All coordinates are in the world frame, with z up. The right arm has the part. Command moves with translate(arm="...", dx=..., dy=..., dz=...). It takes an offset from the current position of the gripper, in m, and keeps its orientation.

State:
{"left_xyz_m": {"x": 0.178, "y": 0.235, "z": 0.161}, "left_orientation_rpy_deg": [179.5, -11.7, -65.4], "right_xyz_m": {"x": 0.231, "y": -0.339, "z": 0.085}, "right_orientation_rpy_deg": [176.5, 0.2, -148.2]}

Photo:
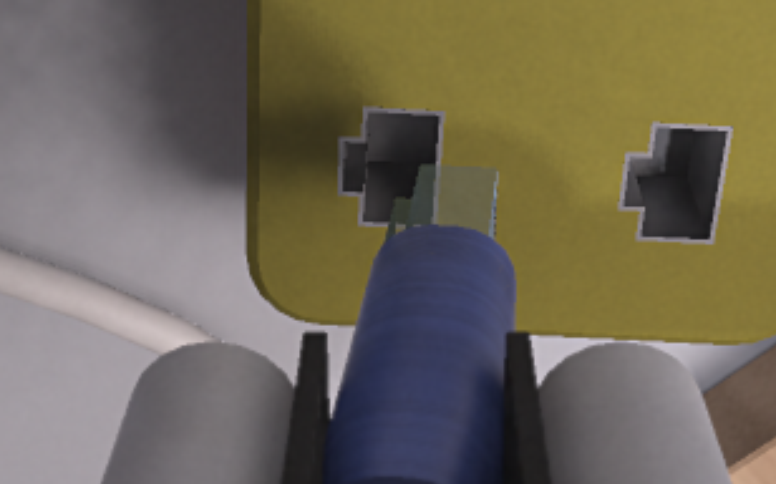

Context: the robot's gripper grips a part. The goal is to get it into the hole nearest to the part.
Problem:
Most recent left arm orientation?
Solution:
[179.5, -11.7, -65.4]

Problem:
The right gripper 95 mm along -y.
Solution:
translate(arm="right", dx=0.000, dy=-0.095, dz=0.000)
